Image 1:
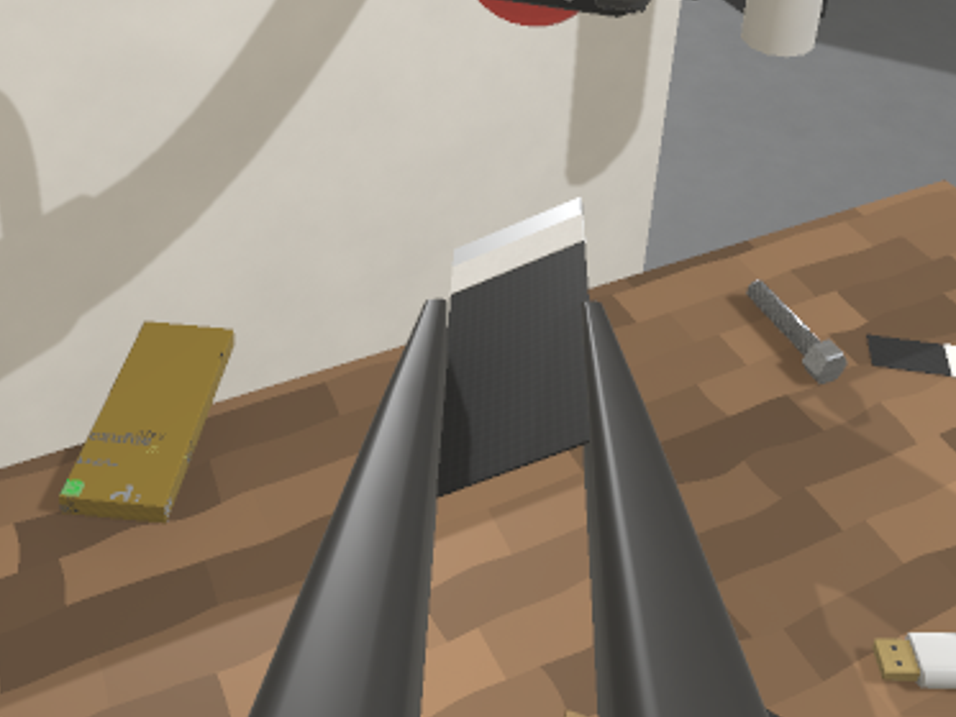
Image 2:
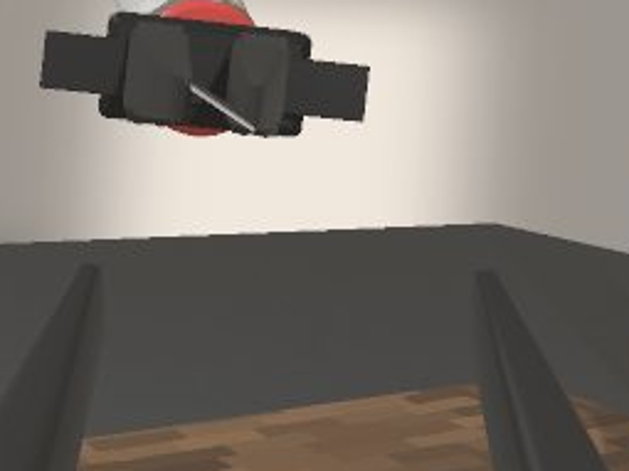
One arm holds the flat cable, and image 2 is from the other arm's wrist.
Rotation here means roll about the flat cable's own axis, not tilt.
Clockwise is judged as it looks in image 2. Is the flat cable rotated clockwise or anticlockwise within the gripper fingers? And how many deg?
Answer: clockwise, 28 degrees
